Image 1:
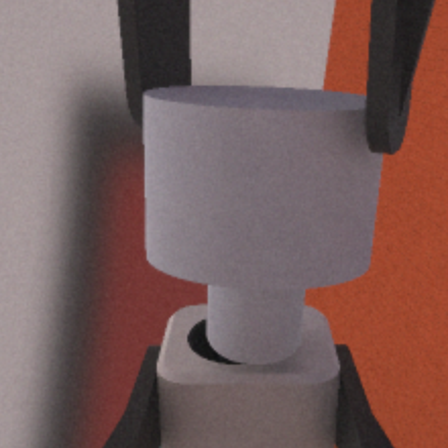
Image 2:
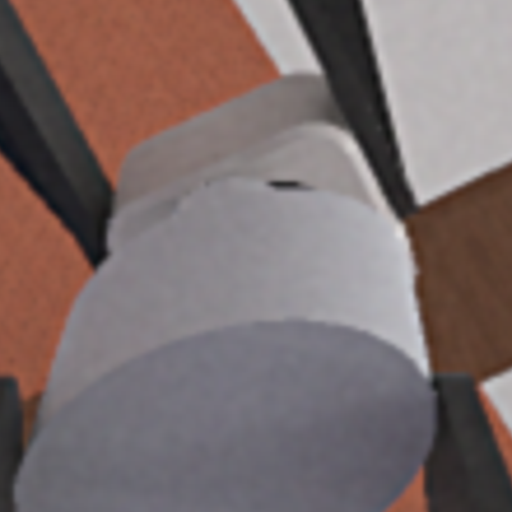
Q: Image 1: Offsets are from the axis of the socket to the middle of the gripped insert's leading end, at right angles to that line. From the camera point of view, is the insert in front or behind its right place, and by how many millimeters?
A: In front, 7 mm
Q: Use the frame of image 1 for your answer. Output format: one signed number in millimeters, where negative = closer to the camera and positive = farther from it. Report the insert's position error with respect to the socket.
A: -7
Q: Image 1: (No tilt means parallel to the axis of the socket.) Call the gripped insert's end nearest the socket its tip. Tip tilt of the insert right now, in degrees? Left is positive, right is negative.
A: +2°
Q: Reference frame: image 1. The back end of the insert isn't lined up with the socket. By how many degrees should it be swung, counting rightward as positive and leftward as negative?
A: -2°
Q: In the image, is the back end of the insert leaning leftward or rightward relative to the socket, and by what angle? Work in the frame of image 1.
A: Rightward, 2°
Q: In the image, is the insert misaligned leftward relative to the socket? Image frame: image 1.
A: No
